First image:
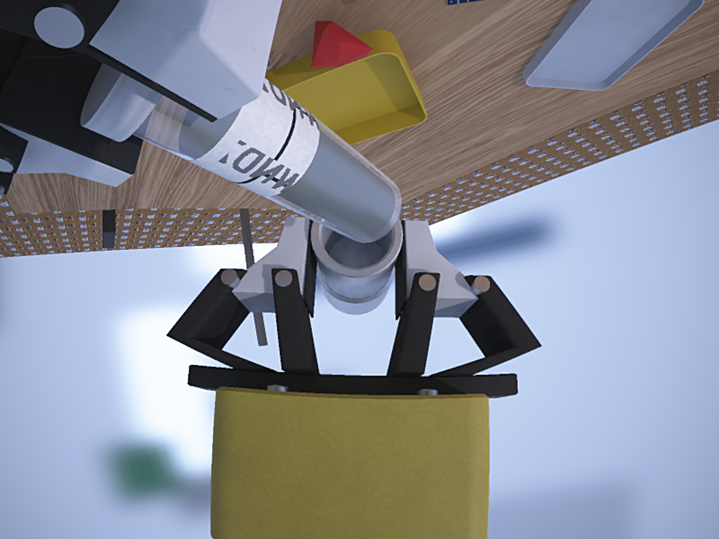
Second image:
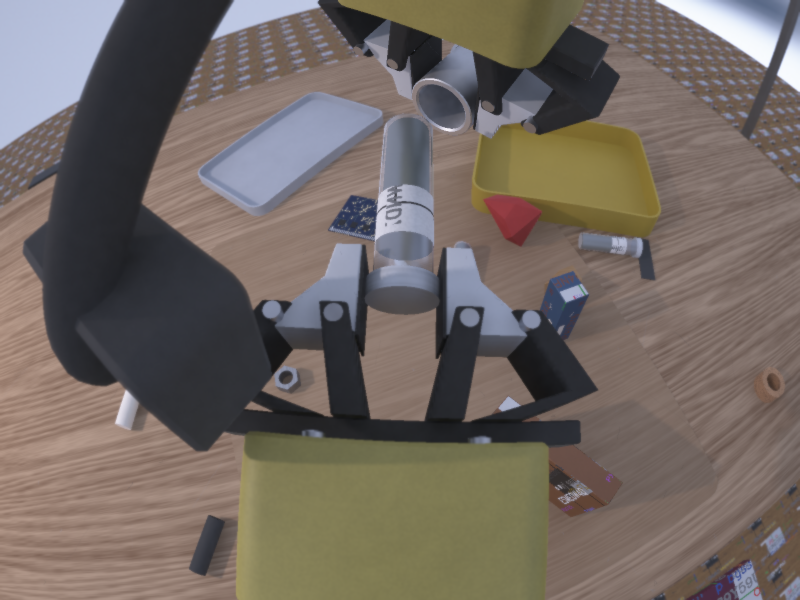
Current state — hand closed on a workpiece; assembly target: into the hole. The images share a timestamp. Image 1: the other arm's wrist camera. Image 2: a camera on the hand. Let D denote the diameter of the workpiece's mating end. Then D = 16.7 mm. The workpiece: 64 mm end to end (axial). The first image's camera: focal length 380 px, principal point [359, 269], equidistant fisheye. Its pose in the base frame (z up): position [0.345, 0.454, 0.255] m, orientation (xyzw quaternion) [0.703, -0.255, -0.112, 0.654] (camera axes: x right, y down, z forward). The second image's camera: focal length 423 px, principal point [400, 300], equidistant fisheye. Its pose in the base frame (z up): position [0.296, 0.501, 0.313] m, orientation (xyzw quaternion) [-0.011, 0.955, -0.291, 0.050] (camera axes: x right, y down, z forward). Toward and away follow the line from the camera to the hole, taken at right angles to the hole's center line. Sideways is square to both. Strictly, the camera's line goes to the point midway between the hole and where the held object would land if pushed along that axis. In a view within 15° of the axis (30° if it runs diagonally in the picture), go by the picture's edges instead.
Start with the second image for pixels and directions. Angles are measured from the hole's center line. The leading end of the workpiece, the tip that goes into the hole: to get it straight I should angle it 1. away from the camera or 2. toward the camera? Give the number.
2
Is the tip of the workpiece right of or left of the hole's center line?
left
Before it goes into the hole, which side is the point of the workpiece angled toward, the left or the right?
It's angled toward the left.
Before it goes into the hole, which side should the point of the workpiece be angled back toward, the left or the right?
It should be angled back toward the right.
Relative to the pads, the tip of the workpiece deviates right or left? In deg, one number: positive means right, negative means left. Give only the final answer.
0
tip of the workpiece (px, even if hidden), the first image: [371, 209]
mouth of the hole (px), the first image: [356, 232]
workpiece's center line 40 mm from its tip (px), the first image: [245, 129]
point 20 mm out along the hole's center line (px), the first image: [357, 201]
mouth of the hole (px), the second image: [440, 108]
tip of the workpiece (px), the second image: [408, 129]
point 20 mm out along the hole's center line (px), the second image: [409, 140]
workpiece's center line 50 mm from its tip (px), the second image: [403, 255]
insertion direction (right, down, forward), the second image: [0.57, -0.77, 0.29]
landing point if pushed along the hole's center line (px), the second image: [432, 104]
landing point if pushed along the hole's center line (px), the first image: [369, 233]
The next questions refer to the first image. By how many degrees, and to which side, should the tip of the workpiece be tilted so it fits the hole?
32° to the left
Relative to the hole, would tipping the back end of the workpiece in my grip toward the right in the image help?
Yes
